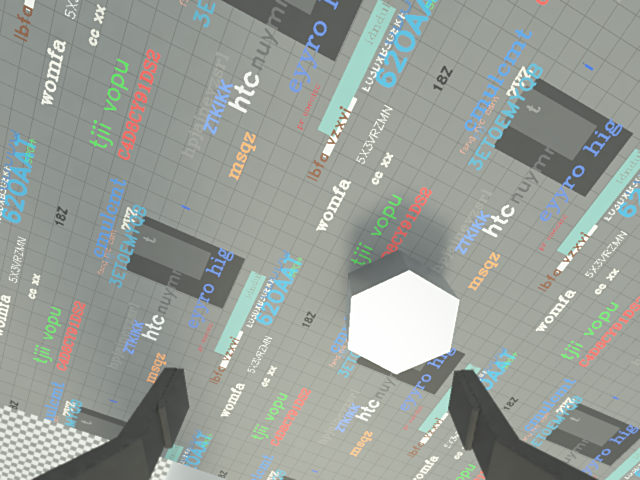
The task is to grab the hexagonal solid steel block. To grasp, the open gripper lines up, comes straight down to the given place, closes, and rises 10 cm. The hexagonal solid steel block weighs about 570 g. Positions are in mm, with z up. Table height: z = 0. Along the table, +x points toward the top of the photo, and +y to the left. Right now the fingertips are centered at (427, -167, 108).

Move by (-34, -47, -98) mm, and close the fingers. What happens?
It's held firmly, and lifts cleanly.
